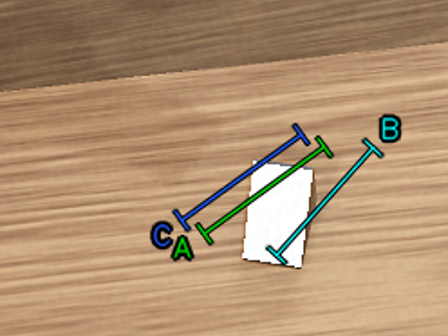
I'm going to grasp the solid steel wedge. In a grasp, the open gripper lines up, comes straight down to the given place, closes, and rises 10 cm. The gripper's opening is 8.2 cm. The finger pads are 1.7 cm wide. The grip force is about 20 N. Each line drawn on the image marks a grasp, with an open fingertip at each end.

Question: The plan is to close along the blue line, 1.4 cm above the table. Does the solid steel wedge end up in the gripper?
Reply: No.
